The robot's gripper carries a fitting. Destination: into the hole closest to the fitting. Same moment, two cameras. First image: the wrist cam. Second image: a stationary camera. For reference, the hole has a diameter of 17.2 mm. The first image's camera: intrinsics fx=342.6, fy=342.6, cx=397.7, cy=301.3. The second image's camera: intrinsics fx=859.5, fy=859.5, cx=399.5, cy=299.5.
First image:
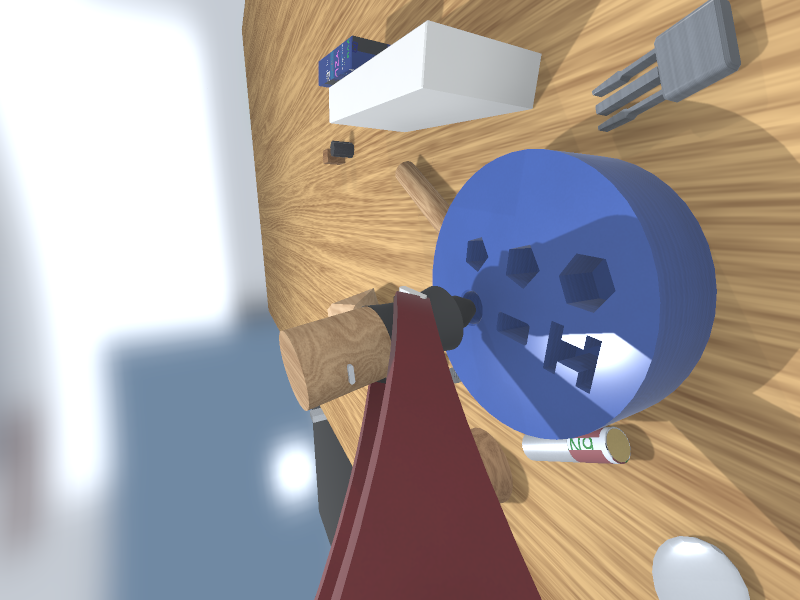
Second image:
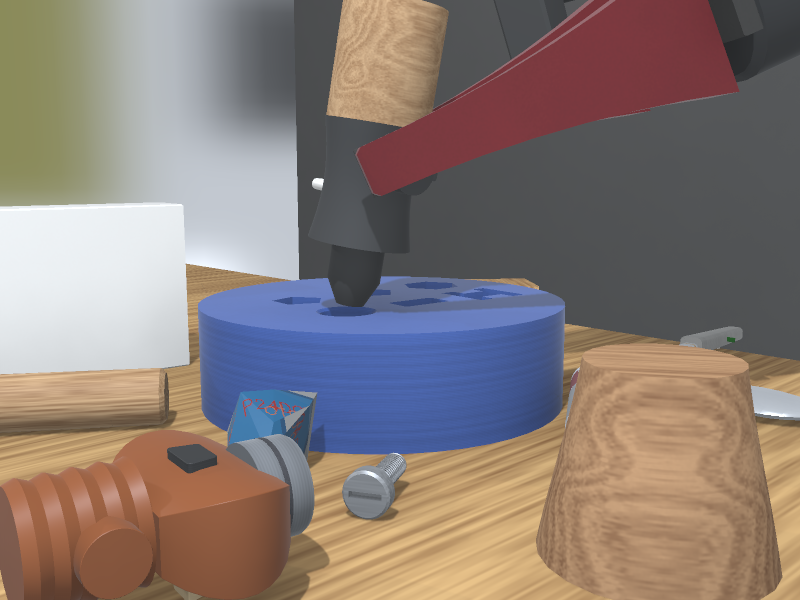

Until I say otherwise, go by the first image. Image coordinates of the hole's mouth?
[470, 307]
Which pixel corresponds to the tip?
[469, 307]
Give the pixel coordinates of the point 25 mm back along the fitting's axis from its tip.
[430, 321]
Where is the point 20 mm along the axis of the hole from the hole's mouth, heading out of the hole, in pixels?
[437, 312]
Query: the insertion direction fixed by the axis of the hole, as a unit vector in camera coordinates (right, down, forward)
[0.89, -0.11, 0.44]
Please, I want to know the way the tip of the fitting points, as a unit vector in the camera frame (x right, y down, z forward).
[0.83, -0.25, 0.50]
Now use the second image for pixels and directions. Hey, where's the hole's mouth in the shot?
[346, 311]
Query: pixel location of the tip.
[349, 303]
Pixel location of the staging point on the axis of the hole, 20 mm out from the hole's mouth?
[345, 246]
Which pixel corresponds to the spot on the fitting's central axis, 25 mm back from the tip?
[362, 224]
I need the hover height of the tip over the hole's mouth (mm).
2.0 mm
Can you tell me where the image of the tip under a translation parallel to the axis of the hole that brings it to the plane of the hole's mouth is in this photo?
[349, 310]
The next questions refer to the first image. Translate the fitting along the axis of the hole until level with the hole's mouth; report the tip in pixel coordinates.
[472, 307]
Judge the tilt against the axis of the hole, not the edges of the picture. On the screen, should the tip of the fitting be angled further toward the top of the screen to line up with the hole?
No
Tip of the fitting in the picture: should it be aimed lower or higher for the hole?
lower
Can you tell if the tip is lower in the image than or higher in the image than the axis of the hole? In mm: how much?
higher, 0.1 mm
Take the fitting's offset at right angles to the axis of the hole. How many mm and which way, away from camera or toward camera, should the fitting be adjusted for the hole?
2.1 mm away from the camera.
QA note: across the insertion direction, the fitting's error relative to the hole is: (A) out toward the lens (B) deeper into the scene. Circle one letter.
A
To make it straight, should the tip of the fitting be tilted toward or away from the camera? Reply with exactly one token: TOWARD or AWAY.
TOWARD
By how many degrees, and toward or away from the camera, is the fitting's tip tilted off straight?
3.5 degrees, away from the camera.
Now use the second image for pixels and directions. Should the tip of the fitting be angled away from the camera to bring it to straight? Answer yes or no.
no
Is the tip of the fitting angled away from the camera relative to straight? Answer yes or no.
yes
